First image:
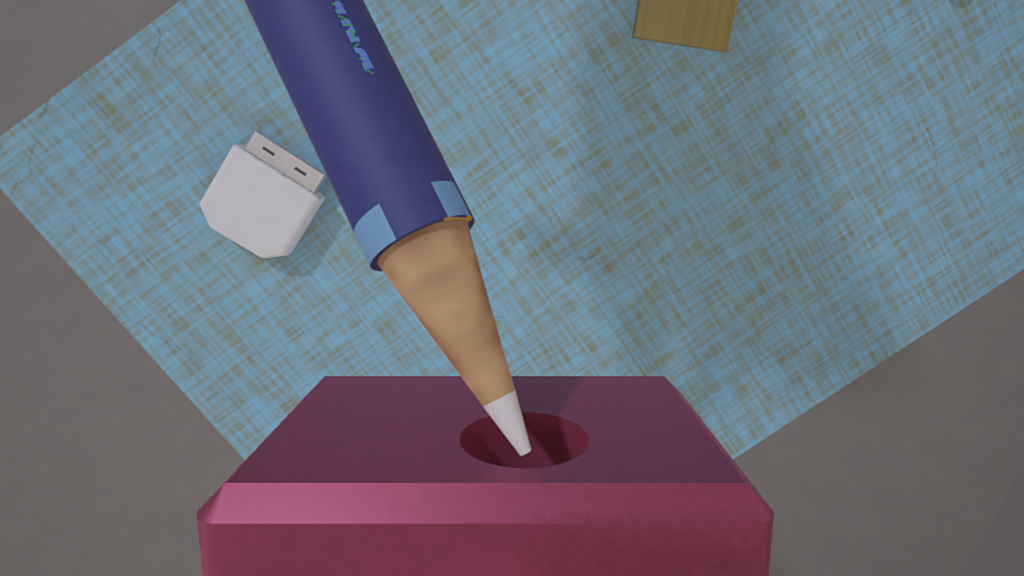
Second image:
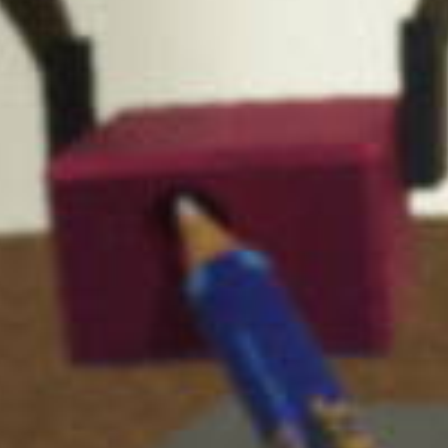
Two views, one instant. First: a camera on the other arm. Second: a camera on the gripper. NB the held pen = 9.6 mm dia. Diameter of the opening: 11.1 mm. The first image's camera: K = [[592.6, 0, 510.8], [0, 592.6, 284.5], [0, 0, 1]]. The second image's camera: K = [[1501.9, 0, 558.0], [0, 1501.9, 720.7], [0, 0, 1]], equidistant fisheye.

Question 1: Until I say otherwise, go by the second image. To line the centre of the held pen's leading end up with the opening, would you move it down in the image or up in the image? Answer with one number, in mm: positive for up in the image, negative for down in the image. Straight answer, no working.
-4
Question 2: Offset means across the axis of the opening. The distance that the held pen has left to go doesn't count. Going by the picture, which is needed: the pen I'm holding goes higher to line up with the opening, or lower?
lower
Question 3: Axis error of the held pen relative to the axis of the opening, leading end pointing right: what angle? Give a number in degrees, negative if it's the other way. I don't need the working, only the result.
-27
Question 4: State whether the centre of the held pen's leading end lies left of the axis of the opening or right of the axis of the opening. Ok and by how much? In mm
0 mm
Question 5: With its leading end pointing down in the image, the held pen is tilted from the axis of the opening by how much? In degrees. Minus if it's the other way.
-18
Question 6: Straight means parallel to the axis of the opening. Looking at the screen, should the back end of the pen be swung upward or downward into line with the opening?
upward
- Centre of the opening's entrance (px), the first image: (524, 437)
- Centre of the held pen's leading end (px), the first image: (525, 452)
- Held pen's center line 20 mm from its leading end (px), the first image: (418, 234)
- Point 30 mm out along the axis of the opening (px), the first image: (525, 70)
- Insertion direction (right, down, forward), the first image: [0.00, 0.98, 0.18]
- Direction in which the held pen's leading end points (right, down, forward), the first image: [0.45, 0.88, -0.15]
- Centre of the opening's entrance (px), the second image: (186, 232)
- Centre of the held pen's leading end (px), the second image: (182, 203)
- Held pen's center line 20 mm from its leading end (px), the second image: (231, 290)
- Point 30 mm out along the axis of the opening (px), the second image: (120, 312)
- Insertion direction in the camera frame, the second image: [0.00, -0.56, 0.83]
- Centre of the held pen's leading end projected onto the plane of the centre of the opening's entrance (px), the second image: (182, 202)
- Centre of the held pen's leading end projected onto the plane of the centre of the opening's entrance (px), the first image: (525, 457)
